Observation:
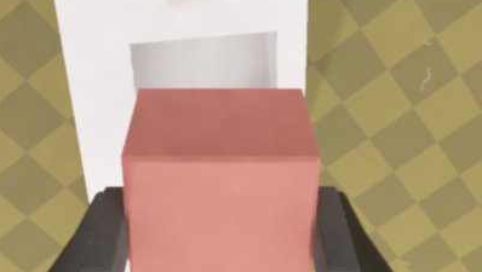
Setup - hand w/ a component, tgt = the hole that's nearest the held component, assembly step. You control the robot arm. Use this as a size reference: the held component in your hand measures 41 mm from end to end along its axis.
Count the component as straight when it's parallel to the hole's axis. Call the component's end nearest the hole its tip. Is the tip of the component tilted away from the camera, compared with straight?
Yes
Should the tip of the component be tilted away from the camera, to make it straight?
No
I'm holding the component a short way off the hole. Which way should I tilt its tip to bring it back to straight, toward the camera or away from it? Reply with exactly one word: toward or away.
toward
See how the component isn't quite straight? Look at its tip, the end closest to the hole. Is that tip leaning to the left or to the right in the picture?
Right
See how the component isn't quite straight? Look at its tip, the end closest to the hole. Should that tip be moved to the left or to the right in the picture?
Left
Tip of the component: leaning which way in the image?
Right
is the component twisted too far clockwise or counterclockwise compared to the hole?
clockwise
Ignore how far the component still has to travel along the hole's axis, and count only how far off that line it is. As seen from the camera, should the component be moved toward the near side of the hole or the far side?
near
